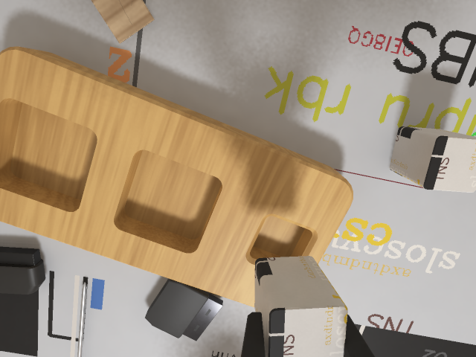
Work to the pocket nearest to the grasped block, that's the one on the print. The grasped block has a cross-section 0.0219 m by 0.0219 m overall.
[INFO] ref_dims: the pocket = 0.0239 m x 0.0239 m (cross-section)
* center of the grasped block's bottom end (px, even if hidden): (283, 283)

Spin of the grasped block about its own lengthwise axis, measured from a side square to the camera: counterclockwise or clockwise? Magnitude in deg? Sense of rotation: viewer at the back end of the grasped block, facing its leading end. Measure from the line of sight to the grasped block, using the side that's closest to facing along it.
clockwise, 22°
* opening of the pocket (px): (281, 246)
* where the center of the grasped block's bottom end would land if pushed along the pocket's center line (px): (274, 242)
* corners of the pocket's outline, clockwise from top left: (268, 216), (315, 233), (293, 274), (248, 258)

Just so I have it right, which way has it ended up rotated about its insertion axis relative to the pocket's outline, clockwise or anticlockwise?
Anticlockwise

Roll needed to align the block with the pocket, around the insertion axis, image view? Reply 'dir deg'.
cw 22
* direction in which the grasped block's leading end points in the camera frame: [-0.08, -0.21, 0.97]

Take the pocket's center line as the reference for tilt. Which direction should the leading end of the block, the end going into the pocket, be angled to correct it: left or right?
right

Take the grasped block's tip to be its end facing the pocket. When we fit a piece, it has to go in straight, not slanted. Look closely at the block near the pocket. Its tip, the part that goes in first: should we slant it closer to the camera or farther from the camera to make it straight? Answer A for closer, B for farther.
A

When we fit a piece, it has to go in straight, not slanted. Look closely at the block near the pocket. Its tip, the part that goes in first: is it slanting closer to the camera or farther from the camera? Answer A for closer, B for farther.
B
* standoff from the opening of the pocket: 30 mm

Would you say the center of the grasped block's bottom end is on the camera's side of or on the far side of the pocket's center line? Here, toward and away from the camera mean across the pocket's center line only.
camera's side

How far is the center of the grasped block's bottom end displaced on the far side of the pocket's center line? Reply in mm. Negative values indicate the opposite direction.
-3
